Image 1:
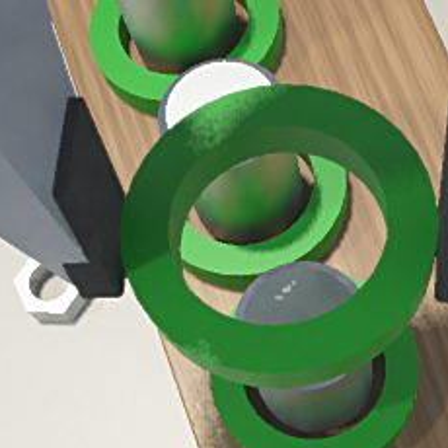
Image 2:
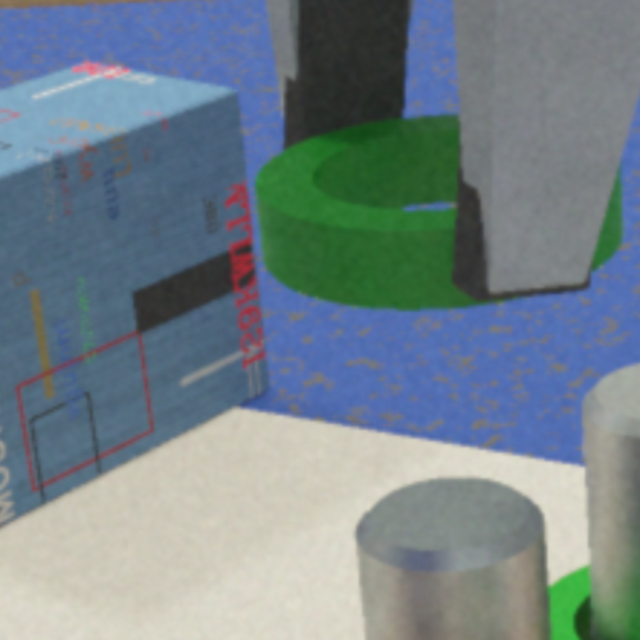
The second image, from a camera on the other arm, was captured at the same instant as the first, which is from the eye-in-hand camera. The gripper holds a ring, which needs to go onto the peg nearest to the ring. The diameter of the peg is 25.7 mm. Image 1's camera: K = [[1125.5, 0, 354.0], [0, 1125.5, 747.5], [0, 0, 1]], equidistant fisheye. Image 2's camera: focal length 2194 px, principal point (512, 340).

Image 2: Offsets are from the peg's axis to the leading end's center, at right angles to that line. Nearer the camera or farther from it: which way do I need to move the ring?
Nearer the camera.
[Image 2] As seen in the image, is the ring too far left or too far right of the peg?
Too far right
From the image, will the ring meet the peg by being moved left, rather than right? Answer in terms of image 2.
Yes
